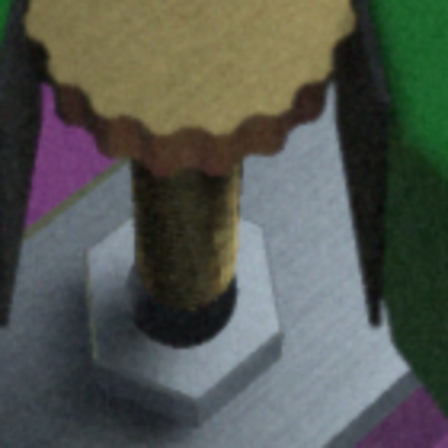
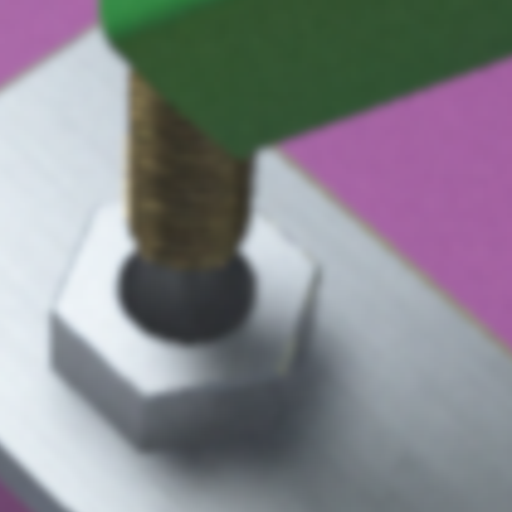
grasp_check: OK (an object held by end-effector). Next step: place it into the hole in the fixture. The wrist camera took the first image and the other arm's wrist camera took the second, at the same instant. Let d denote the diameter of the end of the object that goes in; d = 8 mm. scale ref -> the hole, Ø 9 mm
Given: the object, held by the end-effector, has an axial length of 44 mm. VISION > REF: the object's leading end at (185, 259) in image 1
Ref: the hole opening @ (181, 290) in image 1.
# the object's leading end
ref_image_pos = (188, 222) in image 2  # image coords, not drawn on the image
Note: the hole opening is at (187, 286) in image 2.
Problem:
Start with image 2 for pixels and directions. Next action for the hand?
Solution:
It's lined up and straight, so slide it straight in.
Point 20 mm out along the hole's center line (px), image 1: (181, 192)
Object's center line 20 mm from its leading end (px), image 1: (186, 152)
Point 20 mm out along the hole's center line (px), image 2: (196, 91)
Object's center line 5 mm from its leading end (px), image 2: (190, 173)
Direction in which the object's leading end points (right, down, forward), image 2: [-0.10, 0.66, 0.74]
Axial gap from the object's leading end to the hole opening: 6.6 mm
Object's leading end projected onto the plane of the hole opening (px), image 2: (185, 283)
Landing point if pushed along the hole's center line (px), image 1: (185, 289)
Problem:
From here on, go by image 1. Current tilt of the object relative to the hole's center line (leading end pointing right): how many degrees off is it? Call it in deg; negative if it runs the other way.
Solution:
0
